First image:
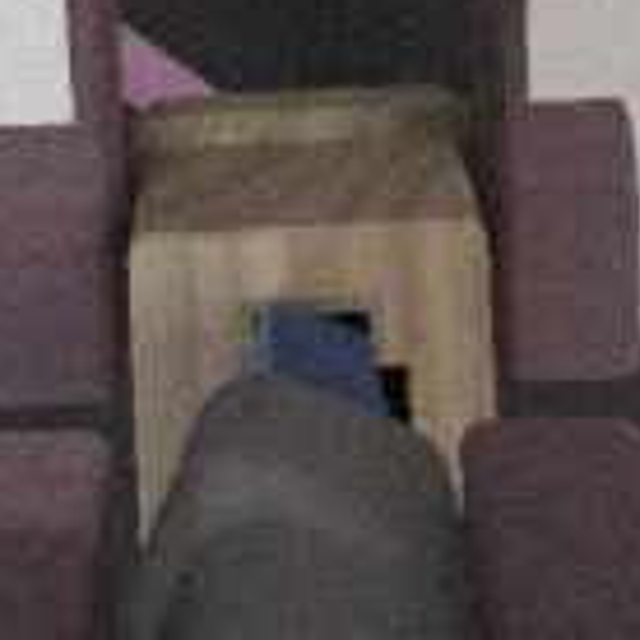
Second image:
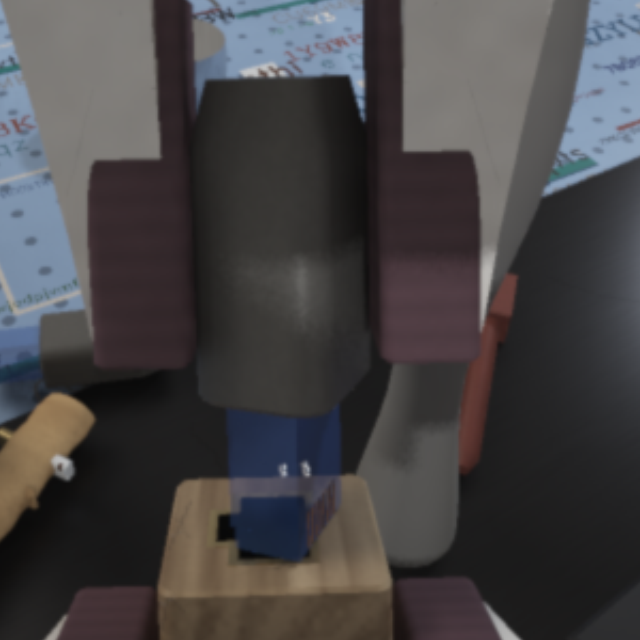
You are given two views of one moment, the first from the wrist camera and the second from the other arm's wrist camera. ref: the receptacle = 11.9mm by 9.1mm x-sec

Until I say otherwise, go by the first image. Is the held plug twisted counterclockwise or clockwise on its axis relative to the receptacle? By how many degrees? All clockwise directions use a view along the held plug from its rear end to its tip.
25 deg clockwise

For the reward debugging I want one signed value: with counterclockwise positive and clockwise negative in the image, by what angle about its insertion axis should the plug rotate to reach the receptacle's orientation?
25°

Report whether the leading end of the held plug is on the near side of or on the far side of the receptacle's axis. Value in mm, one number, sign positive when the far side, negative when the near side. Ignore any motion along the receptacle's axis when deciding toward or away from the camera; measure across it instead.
-0.6

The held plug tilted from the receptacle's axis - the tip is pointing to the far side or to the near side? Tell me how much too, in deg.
0 deg

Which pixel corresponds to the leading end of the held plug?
(284, 406)

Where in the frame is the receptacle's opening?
(315, 413)

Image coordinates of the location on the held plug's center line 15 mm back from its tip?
(288, 544)

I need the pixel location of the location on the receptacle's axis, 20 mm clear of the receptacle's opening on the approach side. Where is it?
(327, 608)

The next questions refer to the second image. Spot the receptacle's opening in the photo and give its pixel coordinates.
(273, 526)

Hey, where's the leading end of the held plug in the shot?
(290, 527)

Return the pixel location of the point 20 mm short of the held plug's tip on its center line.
(285, 334)

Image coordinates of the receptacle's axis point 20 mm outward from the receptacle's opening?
(267, 335)

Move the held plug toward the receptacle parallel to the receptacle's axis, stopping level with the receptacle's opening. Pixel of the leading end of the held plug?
(291, 528)

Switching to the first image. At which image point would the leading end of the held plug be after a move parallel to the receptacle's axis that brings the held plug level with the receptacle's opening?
(284, 405)

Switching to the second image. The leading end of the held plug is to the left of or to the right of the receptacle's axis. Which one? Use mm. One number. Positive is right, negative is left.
1.8
